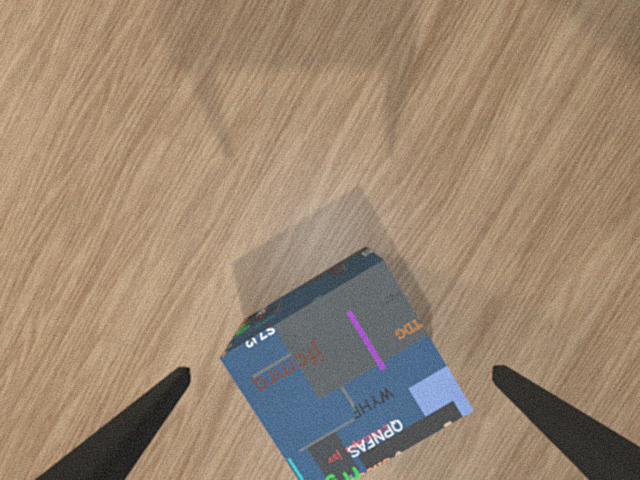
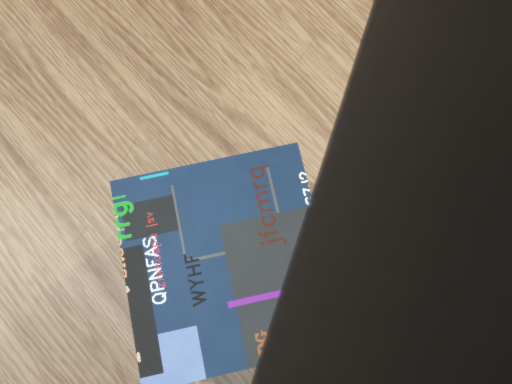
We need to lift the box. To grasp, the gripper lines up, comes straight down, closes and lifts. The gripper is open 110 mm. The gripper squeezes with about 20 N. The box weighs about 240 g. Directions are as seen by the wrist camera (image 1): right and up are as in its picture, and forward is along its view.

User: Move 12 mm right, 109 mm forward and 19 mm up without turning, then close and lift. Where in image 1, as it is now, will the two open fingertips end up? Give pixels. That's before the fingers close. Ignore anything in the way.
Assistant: (265, 287) and (436, 287)

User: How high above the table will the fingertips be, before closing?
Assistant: 58 mm

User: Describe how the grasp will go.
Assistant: It slips out as the fingers close.

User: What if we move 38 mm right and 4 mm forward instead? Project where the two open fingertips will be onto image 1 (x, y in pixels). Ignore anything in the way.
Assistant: (296, 371) and (588, 369)

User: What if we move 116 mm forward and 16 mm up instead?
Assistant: (248, 291) and (415, 290)
